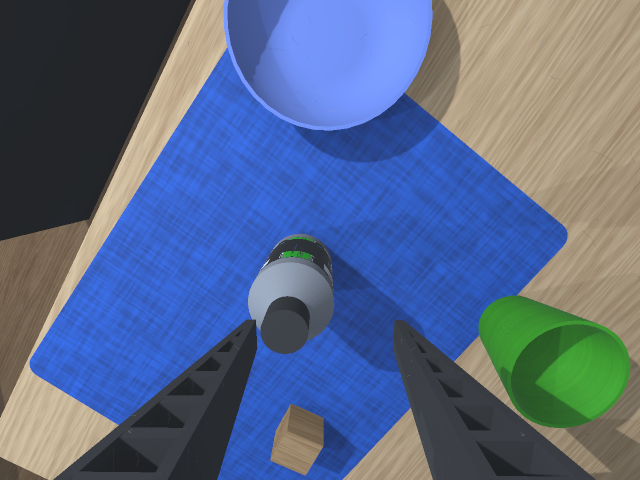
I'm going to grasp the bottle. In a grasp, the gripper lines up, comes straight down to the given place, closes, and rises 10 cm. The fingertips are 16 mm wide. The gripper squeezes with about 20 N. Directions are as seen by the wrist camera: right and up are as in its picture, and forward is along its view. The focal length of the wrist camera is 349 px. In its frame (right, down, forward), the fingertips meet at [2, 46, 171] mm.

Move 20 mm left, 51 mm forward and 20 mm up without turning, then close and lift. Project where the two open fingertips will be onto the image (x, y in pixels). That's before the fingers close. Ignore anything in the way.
[239, 281] and [344, 281]

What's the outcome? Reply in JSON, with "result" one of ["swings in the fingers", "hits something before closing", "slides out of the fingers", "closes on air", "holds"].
{"result": "slides out of the fingers"}

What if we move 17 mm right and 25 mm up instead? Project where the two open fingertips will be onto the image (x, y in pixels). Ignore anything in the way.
[291, 284] and [428, 284]

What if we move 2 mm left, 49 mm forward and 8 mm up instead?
[267, 300] and [374, 300]
